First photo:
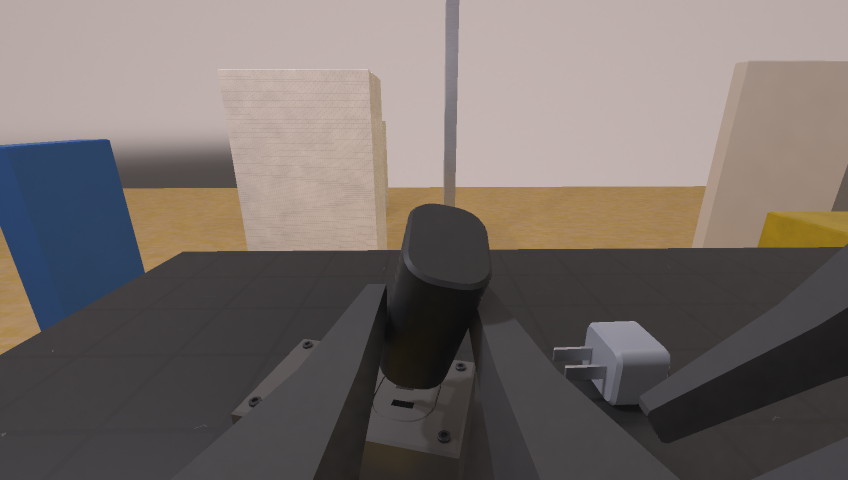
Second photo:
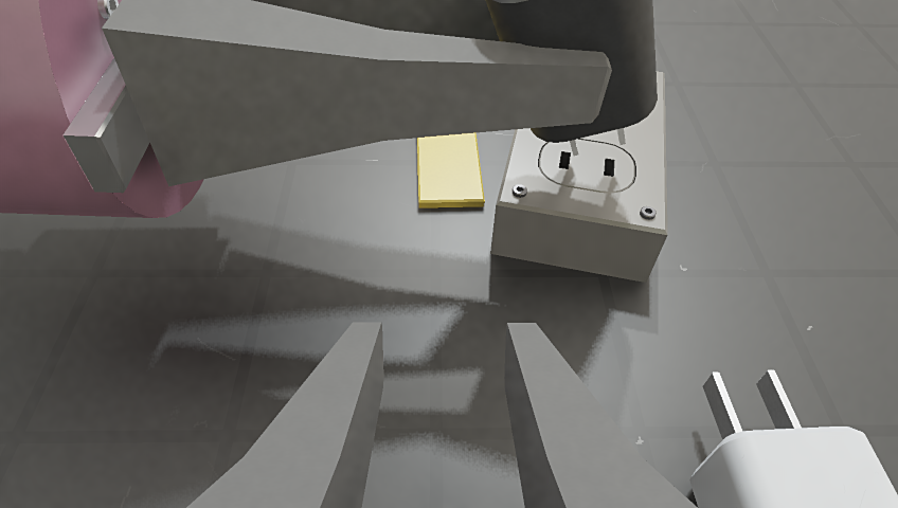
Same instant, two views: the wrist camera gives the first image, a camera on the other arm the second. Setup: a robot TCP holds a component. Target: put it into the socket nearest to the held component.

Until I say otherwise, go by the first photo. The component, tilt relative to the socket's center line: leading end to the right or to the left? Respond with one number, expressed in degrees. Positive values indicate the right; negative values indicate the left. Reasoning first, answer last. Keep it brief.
Leading end at (406, 371)
50 mm back along its center line: (437, 273)
If it were straight, that would be at (402, 238)
The difference has a component of 32.0 px to the right
At about 3.39 px/mm, that's 32.0 / 3.39 = 9.4 mm
Its rear end leans asin(9.4 / 50) = 11° that way, so its leading end points to the left
Final answer: -11
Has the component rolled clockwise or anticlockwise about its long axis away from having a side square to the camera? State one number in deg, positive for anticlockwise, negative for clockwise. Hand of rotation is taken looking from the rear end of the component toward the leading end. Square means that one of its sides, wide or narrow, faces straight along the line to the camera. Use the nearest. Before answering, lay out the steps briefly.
Across its leading end, its midline runs from (397, 369) to (414, 372)
Square to the camera, that would run from (397, 368) to (414, 374)
So it's rolled about 11° anticlockwise
Final answer: 11
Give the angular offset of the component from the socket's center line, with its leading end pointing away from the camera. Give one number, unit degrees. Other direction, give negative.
22
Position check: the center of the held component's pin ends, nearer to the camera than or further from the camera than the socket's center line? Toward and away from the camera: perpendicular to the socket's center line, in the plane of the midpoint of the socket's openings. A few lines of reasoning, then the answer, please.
The first photo: leading end at (406, 371), socket at (407, 391)
The second photo: leading end at (597, 141), socket at (587, 163)
Let g be the gap along the axis, d the offset away from the first photo's camera, and s the offset to the right in the first photo
s ≈ -0.5 mm
In the first photo it looks 6.7 mm out along the axis: 0.76 g + 0.65 d = 6.7
In the second photo it looks 1.3 mm across the axis (right is positive): 0.92 d + 0.38 s = 1.3
Solving: g = 7.4 mm, d = 1.6 mm
Final answer: further
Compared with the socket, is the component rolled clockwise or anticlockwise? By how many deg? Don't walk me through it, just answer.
13° anticlockwise
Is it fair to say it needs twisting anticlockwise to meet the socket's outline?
No
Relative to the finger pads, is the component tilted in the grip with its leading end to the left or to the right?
left
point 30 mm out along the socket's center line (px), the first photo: (406, 318)
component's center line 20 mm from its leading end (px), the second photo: (588, 94)
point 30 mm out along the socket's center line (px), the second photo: (611, 71)
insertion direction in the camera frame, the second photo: [-0.02, 0.65, 0.76]
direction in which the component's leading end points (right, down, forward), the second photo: [0.33, 0.43, 0.84]
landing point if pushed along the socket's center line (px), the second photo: (592, 162)
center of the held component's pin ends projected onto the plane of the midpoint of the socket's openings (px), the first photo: (406, 388)
